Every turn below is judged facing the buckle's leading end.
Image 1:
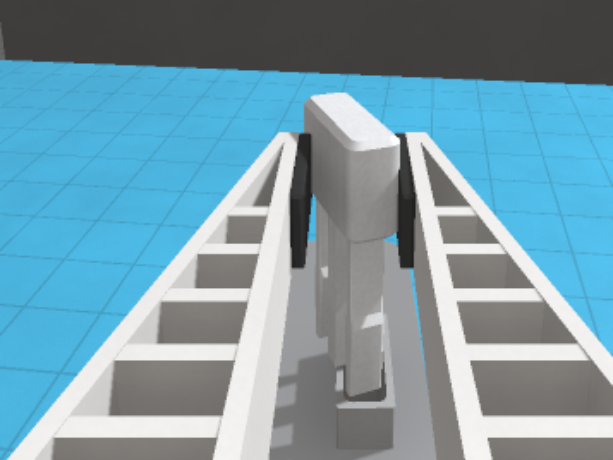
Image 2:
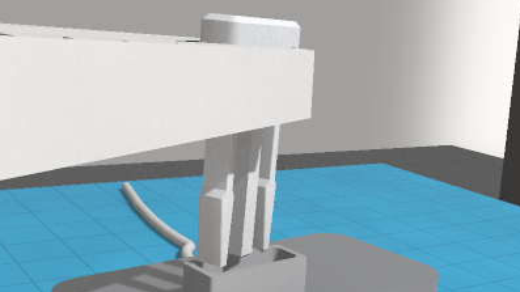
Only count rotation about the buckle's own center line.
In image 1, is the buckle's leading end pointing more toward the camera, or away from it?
away
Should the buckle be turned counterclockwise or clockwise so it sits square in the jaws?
counterclockwise
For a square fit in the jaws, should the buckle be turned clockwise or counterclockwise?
counterclockwise
